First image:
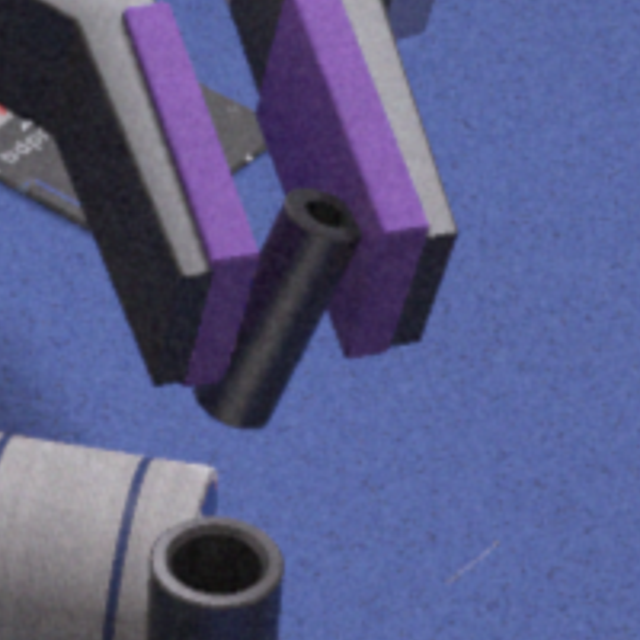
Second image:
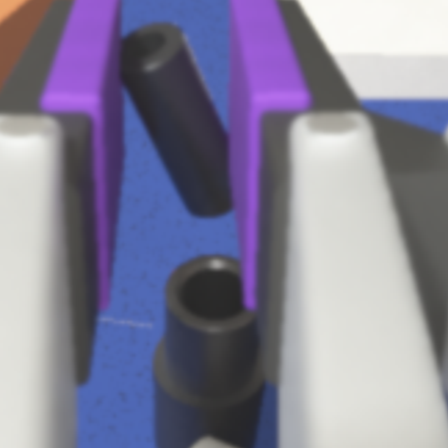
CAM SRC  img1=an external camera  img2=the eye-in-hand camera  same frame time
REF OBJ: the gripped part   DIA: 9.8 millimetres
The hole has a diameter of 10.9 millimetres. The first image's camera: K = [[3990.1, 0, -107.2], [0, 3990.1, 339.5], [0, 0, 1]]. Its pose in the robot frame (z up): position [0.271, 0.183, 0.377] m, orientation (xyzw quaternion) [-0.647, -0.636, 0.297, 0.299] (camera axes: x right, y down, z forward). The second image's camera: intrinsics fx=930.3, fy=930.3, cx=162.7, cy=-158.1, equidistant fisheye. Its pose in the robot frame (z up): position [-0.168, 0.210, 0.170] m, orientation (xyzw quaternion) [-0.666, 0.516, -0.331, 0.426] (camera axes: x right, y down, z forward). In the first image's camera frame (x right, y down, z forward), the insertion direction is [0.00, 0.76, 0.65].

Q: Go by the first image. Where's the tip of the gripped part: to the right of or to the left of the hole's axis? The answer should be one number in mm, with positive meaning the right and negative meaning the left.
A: +1

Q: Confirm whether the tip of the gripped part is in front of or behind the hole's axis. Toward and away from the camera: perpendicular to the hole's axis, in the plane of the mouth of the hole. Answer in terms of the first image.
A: Behind

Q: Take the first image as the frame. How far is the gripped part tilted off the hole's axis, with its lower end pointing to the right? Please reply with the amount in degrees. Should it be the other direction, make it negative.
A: -19

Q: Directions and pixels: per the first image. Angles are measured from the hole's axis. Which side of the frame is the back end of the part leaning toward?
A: Right

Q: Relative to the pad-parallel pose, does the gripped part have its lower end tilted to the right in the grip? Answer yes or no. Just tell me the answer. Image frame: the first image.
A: No

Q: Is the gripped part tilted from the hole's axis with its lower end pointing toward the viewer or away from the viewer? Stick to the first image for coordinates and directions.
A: Toward

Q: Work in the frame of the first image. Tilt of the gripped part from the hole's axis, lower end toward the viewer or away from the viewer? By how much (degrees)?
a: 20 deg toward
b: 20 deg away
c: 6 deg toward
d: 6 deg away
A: c
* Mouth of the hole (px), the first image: (217, 559)
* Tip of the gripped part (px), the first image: (231, 403)
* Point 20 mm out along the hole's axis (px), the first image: (225, 434)
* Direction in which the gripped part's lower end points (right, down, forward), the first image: [-0.33, 0.76, 0.55]
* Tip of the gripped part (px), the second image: (215, 192)
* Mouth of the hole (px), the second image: (215, 290)
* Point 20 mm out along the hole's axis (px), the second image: (220, 207)
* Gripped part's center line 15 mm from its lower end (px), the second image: (180, 118)
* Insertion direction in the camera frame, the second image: [0.00, 0.91, 0.42]
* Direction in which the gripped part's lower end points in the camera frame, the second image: [0.34, 0.86, 0.38]
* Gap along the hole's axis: 24 mm
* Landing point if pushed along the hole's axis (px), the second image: (210, 293)
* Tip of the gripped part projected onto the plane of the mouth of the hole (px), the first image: (221, 554)
